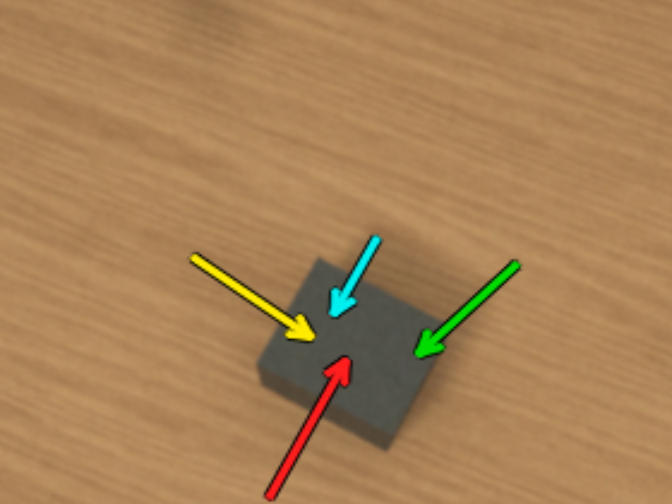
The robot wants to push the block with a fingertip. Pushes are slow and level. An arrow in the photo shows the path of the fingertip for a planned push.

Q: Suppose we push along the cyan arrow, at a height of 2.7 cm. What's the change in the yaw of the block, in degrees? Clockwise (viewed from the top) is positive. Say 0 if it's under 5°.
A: -18
